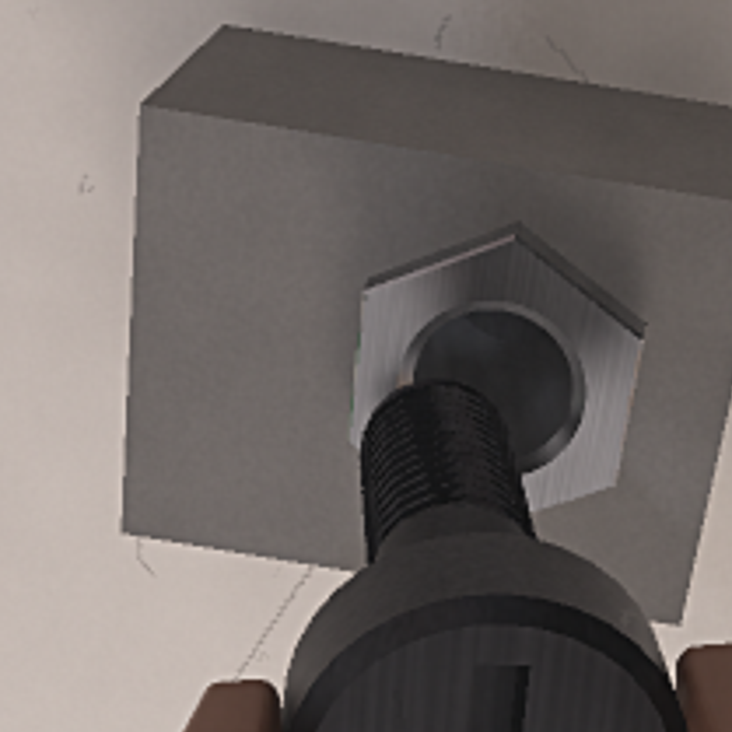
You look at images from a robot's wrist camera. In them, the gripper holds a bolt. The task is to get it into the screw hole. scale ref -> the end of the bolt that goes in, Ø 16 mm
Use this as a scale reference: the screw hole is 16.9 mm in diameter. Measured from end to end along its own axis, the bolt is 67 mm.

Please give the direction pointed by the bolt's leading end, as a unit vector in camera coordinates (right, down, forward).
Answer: [-0.07, -0.49, 0.87]
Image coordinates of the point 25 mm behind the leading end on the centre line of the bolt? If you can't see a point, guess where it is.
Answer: (450, 548)
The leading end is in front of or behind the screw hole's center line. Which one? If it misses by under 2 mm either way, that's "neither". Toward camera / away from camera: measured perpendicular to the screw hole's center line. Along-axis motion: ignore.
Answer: behind
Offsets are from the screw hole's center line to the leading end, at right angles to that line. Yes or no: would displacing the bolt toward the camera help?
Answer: Yes
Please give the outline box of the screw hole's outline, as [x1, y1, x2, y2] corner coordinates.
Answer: [411, 314, 572, 467]
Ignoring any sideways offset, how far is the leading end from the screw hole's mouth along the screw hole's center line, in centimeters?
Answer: 0.31 cm
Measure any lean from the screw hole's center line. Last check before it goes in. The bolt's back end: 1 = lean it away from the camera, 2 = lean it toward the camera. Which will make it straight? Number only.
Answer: 1
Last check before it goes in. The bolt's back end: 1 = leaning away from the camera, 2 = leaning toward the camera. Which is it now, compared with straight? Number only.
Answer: 2
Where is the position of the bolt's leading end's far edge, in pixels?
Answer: (419, 510)
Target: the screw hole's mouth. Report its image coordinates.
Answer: (491, 392)
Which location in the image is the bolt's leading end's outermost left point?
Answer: (367, 433)
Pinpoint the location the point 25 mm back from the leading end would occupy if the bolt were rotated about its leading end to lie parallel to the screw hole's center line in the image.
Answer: (405, 553)
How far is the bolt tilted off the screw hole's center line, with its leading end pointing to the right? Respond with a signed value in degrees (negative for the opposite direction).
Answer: -9
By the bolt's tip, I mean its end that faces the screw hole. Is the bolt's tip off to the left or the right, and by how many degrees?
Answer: The left, 9°
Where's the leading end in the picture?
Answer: (434, 447)
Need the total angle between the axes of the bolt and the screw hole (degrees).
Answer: 10°
